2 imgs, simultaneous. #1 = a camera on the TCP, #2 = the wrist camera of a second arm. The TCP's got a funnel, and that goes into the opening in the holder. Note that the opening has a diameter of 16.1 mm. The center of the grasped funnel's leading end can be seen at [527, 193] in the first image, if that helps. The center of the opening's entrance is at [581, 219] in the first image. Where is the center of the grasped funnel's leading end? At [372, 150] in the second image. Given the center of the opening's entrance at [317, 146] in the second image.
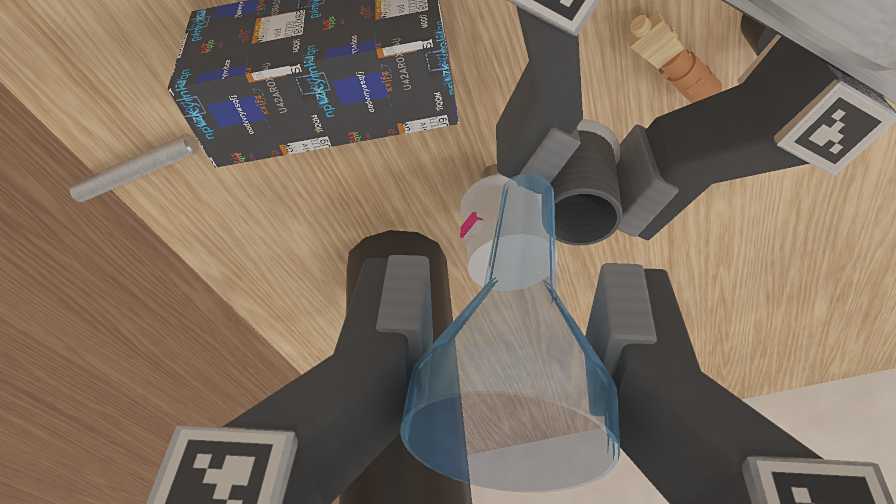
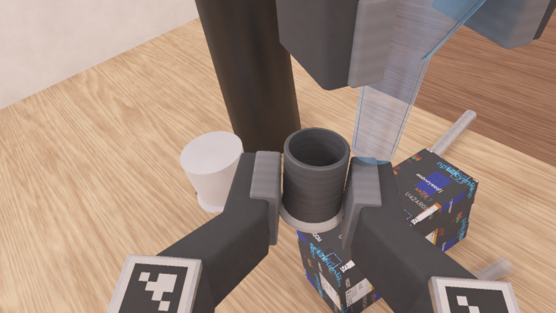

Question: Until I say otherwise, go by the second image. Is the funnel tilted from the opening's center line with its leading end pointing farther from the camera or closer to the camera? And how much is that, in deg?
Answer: Closer, 2°

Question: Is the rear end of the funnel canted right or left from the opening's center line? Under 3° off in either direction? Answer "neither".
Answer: neither

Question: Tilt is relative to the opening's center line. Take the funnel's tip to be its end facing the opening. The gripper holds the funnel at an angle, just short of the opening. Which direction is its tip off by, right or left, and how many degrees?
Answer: Left, 2 degrees

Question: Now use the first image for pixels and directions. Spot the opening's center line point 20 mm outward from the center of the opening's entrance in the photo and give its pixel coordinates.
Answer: [586, 284]

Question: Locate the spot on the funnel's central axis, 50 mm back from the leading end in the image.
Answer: [512, 386]

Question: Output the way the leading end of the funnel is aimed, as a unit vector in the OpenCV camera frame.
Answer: [0.13, -0.74, 0.66]

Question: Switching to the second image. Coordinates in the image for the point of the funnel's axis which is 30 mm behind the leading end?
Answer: [398, 47]

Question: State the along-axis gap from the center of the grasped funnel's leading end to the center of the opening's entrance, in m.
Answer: 0.0004 m

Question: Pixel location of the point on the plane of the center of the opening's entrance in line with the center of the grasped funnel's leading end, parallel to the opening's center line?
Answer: [372, 151]

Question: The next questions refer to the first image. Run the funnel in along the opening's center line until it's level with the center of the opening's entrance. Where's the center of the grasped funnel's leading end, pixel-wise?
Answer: [527, 192]

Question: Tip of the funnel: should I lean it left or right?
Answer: Left.

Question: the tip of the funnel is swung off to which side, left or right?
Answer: right

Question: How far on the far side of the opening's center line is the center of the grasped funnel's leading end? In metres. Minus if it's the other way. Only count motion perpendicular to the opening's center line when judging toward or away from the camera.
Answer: -0.0093

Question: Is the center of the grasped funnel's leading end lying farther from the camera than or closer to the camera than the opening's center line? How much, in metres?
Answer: Closer, 0.0093 m
